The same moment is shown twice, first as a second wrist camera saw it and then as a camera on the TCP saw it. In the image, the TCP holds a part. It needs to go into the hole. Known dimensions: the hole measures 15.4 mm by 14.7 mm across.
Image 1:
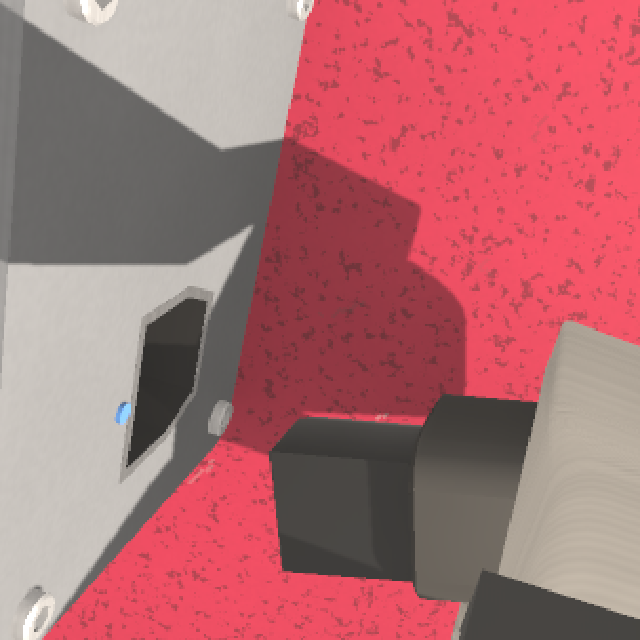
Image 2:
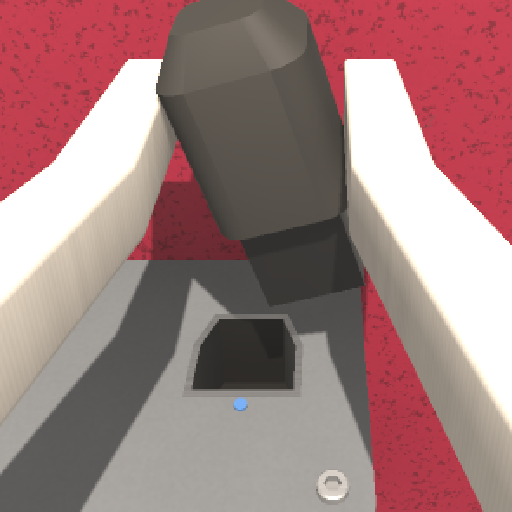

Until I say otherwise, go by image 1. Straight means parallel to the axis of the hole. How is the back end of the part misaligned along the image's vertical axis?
Tilted up
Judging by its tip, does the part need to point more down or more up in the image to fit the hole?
up
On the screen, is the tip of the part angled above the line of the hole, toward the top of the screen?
No
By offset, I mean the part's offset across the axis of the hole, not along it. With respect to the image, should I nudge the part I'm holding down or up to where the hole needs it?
up
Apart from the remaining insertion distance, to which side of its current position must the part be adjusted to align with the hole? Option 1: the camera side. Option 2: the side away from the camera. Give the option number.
1
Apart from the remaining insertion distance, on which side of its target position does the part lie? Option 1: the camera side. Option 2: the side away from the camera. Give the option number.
2
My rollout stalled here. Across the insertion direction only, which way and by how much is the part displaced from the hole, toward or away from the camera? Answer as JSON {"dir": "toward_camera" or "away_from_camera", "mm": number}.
{"dir": "away_from_camera", "mm": 10.0}
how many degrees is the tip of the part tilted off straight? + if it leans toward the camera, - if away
-11°
